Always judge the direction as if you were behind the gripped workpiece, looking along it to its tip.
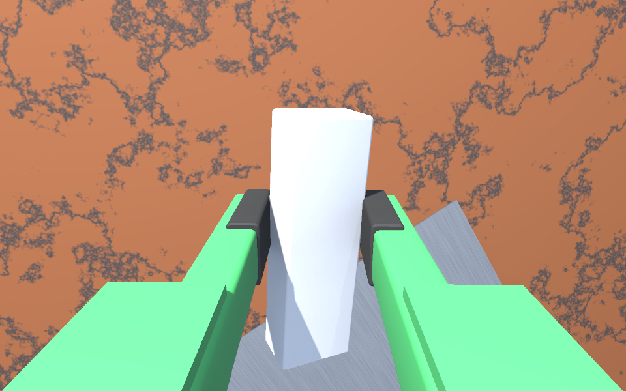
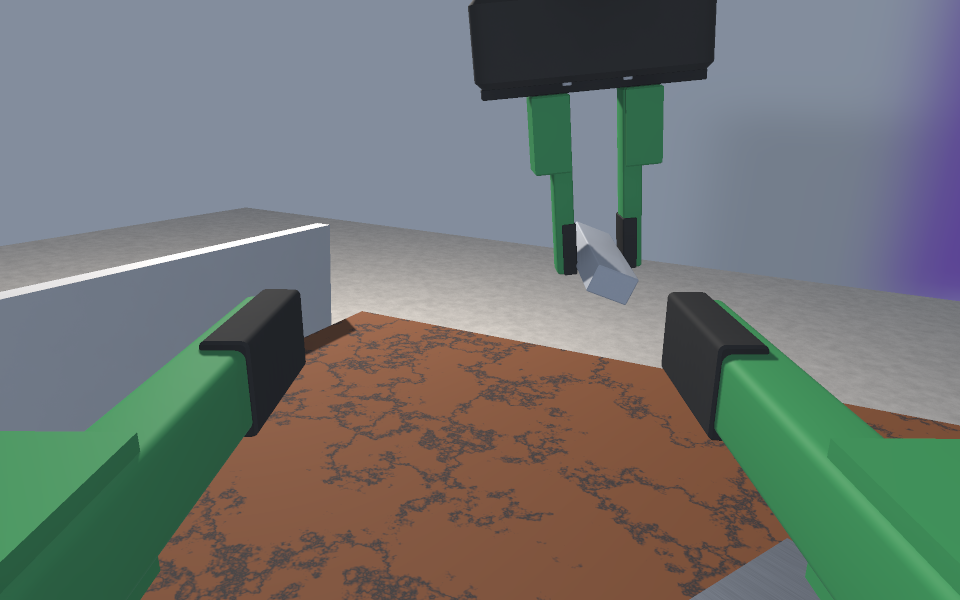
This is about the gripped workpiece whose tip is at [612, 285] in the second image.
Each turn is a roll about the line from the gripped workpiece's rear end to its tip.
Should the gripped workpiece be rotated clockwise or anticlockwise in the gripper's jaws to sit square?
Clockwise
